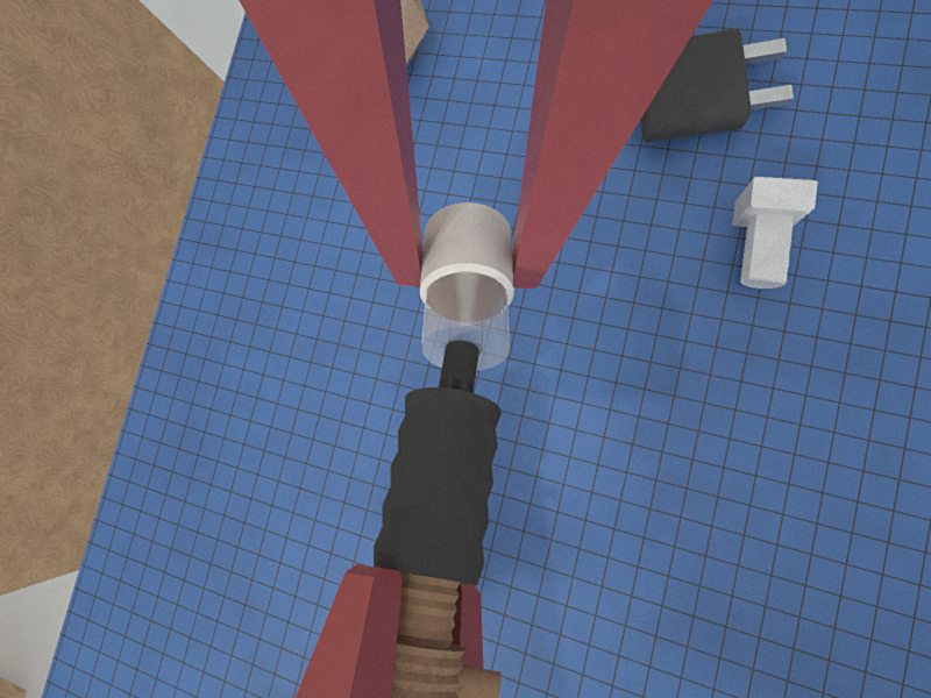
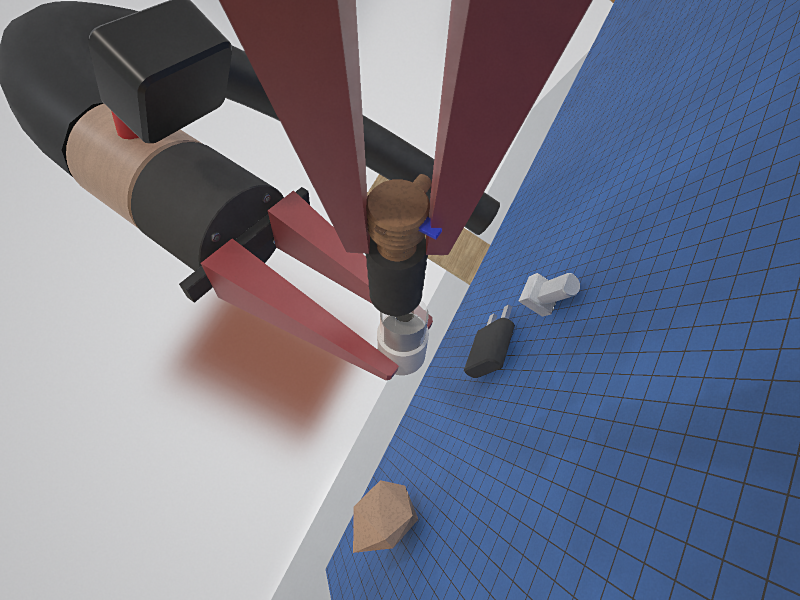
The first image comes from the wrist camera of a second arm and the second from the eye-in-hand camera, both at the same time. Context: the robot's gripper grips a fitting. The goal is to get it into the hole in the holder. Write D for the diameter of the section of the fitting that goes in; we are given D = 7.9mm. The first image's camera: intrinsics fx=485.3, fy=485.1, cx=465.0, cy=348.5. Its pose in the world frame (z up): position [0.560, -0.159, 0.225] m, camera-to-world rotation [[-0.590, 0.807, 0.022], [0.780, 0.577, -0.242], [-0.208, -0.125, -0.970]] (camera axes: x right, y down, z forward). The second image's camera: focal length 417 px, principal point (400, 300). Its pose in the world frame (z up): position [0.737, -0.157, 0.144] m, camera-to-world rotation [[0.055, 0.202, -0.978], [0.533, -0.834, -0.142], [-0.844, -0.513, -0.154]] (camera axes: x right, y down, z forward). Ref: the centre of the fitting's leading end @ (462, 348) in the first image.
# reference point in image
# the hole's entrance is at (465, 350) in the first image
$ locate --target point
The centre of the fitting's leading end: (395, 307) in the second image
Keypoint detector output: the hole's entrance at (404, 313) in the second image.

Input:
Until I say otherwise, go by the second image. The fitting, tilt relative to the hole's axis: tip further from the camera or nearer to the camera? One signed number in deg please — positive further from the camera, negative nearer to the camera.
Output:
8.1
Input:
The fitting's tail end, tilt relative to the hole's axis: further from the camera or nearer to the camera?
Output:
Nearer
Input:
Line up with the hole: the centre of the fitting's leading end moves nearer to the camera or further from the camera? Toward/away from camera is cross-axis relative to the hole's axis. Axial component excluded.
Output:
Nearer
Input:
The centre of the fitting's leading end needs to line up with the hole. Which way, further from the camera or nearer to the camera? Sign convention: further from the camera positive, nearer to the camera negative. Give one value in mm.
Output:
-2
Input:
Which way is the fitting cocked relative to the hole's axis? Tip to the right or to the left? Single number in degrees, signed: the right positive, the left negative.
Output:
0.2
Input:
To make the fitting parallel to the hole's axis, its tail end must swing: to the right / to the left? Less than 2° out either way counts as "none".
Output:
none
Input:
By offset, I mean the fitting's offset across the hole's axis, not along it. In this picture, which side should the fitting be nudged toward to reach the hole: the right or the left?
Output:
It should be nudged toward the right.
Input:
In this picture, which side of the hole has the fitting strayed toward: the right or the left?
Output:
It has strayed toward the left.
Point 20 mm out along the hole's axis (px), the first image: (463, 429)
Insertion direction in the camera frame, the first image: [0.02, -0.86, 0.51]
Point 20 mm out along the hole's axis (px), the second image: (406, 285)
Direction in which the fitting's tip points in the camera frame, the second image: [-0.02, 0.45, 0.90]
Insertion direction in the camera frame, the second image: [-0.03, 0.57, 0.82]
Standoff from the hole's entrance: 2 mm
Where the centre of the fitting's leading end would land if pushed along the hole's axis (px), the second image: (395, 309)
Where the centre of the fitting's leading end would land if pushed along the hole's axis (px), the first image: (462, 341)
